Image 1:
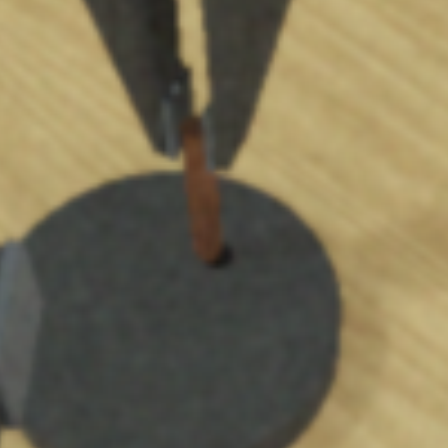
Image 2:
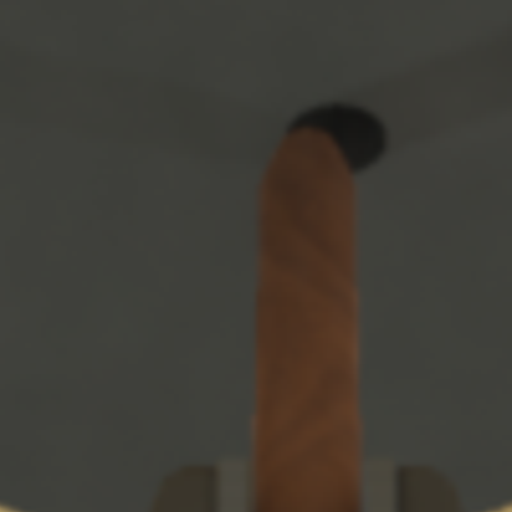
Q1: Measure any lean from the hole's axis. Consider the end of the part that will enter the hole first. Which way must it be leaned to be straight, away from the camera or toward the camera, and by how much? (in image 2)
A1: Toward the camera, 4°
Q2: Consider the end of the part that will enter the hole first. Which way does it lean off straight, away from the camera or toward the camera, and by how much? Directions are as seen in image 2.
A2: Away from the camera, 4°
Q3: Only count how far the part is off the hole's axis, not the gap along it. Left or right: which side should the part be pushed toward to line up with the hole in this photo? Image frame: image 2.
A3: right
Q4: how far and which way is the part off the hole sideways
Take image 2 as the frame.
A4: 2.2 mm left
